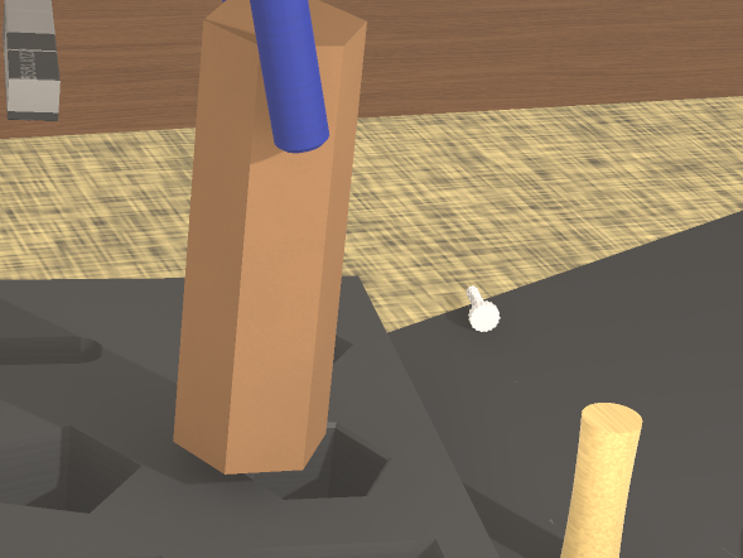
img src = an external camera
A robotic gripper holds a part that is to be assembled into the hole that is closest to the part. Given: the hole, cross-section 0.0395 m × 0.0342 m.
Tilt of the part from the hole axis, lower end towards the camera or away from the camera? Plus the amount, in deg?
Away, 0.4 degrees
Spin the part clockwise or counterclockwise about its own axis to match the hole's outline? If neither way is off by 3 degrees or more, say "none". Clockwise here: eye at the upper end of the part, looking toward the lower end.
none
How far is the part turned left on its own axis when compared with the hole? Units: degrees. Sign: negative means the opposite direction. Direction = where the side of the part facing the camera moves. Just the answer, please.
-1.3
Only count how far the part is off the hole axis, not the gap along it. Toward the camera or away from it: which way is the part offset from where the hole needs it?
Toward
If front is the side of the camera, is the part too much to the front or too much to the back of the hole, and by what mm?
Too much to the front, 4.8 mm.
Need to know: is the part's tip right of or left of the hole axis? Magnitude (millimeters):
Left, 15.3 mm
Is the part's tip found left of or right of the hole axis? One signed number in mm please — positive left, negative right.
15.3
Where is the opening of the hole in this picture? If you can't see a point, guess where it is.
(310, 459)
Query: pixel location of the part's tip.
(250, 437)
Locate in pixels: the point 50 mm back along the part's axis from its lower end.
(266, 252)
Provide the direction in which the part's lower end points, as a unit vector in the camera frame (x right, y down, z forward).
[-0.12, 0.92, 0.36]
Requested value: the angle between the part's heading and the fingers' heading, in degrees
13.5 degrees
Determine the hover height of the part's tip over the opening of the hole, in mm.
7.5 mm
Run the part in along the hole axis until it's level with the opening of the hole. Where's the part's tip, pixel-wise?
(247, 464)
